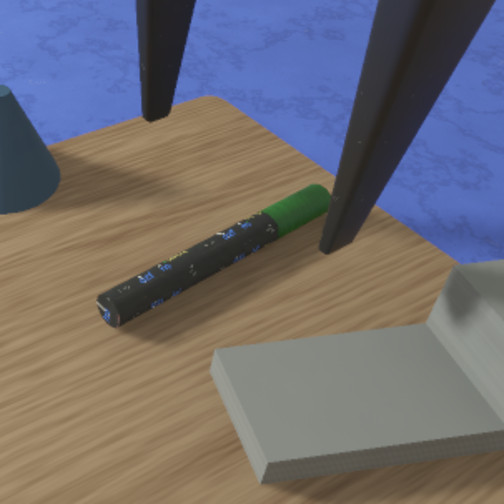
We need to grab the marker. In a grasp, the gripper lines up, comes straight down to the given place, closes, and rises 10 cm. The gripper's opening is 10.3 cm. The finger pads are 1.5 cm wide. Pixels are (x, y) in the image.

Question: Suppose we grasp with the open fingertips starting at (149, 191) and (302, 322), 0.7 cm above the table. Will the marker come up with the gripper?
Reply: Yes
